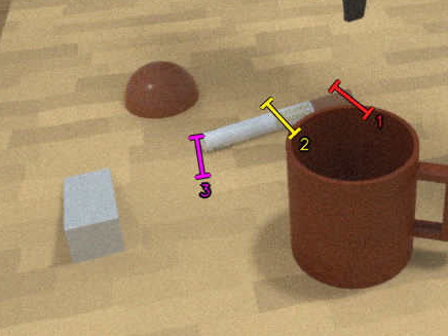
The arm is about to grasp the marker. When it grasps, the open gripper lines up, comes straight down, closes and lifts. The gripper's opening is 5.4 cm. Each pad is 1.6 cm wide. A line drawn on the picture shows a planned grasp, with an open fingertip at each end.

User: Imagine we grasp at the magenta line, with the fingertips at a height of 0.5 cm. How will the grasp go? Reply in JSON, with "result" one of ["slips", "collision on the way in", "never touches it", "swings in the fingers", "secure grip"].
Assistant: {"result": "slips"}
